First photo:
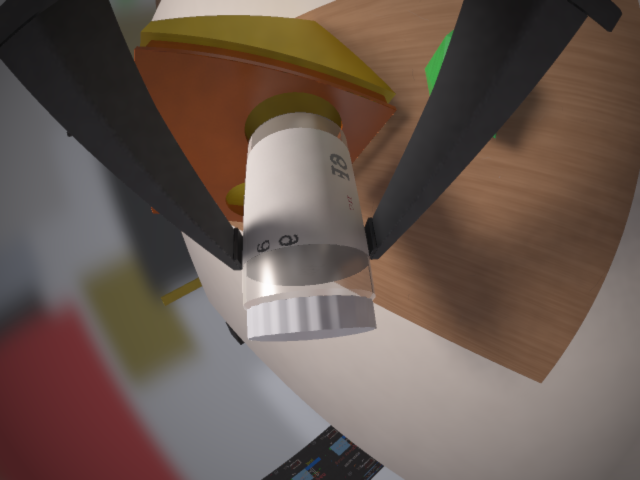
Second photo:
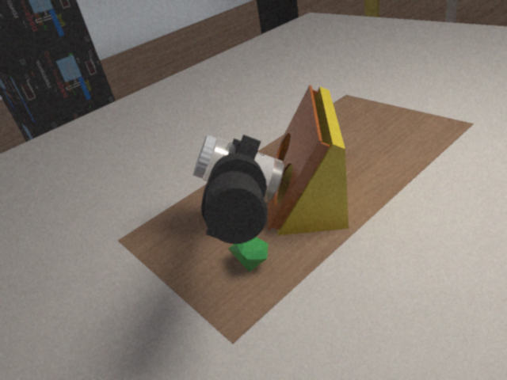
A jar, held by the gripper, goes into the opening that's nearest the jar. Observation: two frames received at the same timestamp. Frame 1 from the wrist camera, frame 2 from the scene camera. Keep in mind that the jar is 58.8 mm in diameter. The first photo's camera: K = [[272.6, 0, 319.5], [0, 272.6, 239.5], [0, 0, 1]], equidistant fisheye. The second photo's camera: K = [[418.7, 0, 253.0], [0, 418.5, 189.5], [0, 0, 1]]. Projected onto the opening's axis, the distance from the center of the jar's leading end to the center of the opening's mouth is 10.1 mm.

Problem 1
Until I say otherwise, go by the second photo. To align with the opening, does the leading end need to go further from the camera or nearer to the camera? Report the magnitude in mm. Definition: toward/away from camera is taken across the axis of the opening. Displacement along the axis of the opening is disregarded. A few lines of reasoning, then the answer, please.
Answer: The second photo: leading end at [275, 181], opening at [283, 183]
The first photo: leading end at [297, 148], opening at [293, 131]
Let g be the gap along the axis, d the offset away from the second photo's camera, and s the offset downward in the second photo
s ≈ 1.1 mm
In the second photo it looks 11.0 mm out along the axis: 0.97 g + 0.25 d = 11.0
In the first photo it looks 10.1 mm out along the axis: 0.68 g + 0.72 d - 0.14 s = 10.1
Solving: g = 10.1 mm, d = 4.7 mm
Answer: 4.7 mm nearer
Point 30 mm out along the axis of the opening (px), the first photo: [295, 168]
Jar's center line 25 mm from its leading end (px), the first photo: [299, 180]
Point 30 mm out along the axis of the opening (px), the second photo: [262, 176]
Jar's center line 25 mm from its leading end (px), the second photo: [258, 175]
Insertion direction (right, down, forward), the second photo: [0.93, 0.32, 0.19]
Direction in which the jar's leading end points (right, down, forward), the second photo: [0.93, 0.32, 0.19]
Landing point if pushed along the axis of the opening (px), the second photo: [282, 184]
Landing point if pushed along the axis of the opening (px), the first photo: [296, 136]
